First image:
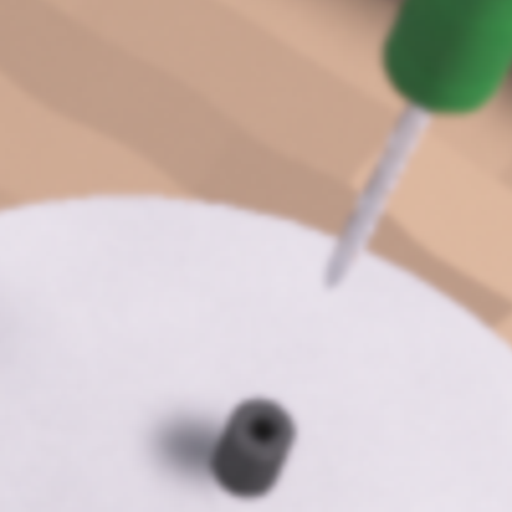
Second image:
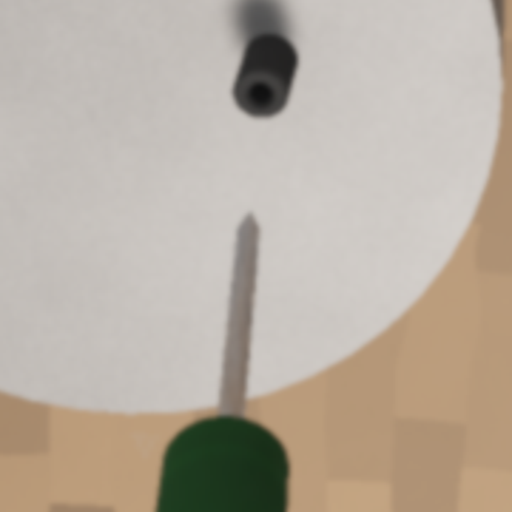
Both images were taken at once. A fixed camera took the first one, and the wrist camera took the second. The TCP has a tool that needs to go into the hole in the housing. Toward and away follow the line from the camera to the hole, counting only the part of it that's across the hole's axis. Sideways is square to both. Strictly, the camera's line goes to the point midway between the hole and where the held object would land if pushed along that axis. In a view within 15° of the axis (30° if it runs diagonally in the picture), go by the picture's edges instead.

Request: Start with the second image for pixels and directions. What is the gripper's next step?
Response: Swing the tool's tail end 5° left, pivoting on its tip. Move the tool 2.3 mm left. Then guide it straight in.
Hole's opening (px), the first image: [262, 427]
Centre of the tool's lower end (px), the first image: [327, 289]
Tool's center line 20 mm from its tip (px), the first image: [389, 167]
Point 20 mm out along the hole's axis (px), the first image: [304, 326]
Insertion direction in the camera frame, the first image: [0.01, 0.49, 0.87]
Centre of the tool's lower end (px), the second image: [250, 212]
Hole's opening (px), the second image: [260, 94]
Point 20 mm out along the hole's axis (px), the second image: [230, 191]
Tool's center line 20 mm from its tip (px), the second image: [237, 341]
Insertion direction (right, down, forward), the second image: [0.05, -0.38, 0.92]
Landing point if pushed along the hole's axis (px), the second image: [282, 97]
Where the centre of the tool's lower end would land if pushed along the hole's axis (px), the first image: [278, 408]
